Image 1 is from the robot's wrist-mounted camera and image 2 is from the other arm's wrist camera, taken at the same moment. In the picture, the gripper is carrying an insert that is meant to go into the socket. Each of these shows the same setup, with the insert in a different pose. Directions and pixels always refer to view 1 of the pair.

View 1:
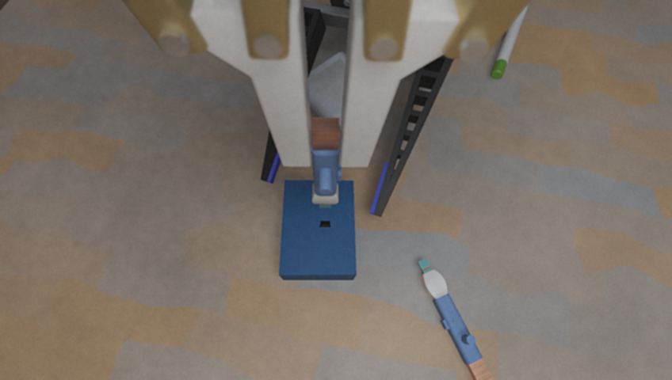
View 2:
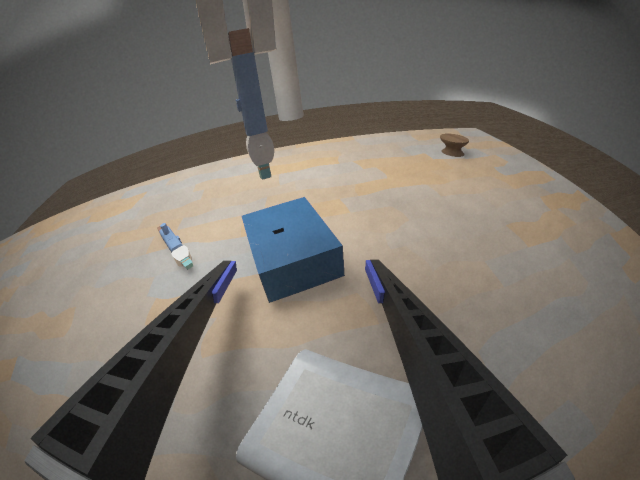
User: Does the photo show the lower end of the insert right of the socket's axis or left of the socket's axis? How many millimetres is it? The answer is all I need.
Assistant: 0 mm
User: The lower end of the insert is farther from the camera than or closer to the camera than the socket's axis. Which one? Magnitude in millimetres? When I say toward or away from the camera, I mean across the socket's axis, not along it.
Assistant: 0 mm
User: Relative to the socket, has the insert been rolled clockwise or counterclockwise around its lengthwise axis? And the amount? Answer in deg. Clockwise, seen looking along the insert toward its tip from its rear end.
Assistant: 0°
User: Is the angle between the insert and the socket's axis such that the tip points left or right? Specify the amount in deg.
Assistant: 0°
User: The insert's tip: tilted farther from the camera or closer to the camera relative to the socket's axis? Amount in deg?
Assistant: 0°
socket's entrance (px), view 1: (325, 224)

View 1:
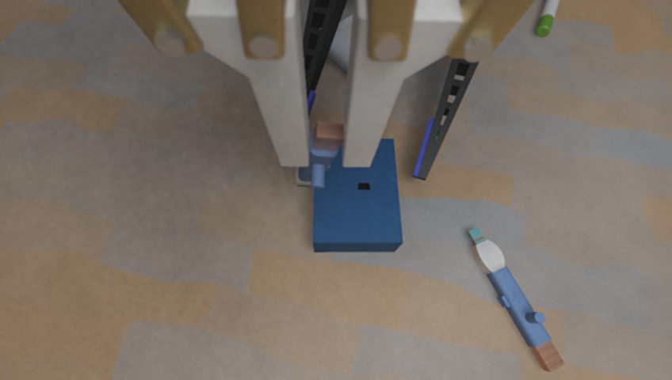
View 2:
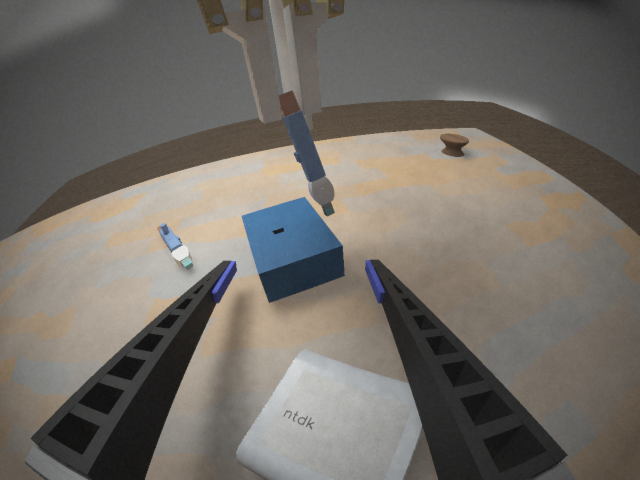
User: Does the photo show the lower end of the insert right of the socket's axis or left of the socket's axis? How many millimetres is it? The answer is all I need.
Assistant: 29 mm left
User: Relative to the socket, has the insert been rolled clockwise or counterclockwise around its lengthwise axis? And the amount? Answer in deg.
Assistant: 0°
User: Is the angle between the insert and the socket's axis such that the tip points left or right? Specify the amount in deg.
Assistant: 11° left
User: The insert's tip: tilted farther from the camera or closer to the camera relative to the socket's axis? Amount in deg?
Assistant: 10° farther
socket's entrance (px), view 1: (363, 186)

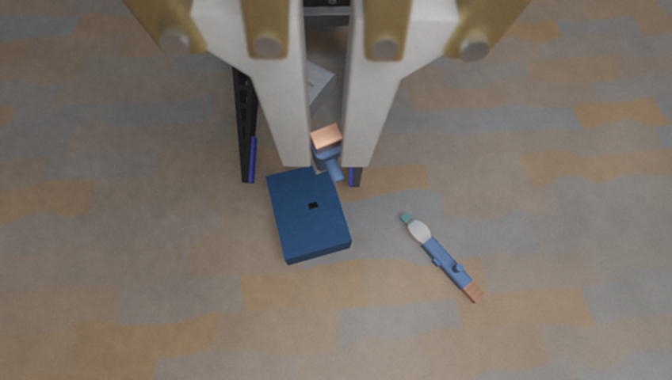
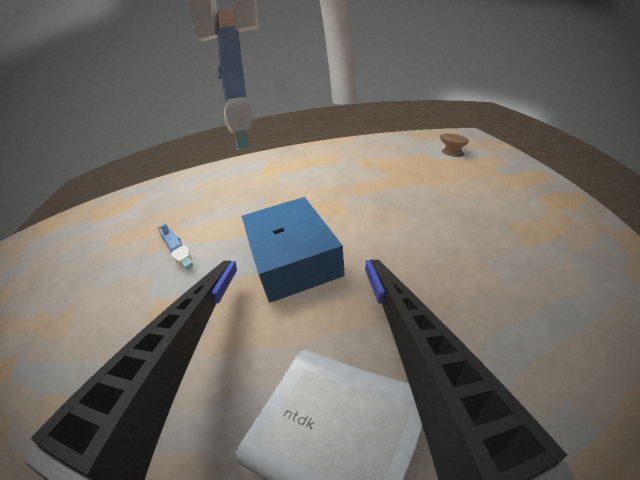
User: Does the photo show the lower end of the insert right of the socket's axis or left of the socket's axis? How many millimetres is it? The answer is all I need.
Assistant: 7 mm right
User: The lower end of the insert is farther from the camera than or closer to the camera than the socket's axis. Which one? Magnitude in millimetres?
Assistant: 3 mm farther
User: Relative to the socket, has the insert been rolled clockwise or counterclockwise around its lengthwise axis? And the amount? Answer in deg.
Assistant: 7° counterclockwise
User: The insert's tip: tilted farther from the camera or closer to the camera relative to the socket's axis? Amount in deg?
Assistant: 19° farther
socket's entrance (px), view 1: (313, 205)

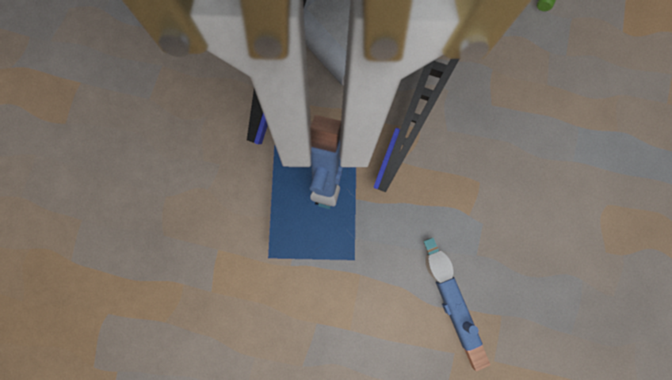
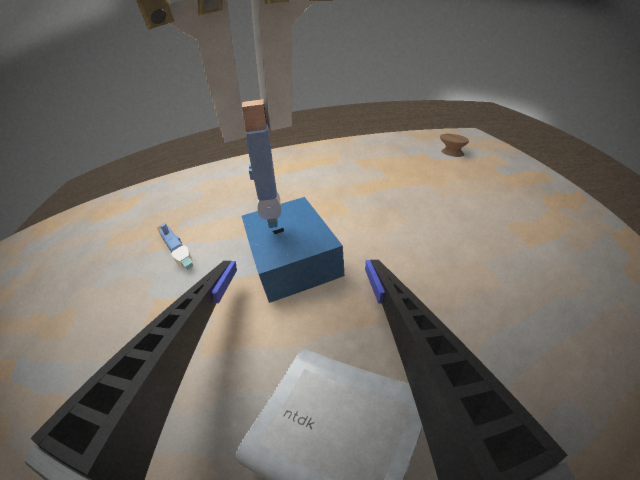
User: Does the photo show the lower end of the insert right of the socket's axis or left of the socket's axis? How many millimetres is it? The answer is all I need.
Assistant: 2 mm right
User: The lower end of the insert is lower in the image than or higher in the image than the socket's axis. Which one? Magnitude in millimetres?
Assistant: 2 mm lower
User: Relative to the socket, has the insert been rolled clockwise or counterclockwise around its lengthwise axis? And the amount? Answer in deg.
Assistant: 14° clockwise
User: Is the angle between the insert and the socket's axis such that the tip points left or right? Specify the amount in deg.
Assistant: 0°
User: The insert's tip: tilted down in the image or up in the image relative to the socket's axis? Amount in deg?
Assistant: 15° down
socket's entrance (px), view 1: (321, 201)
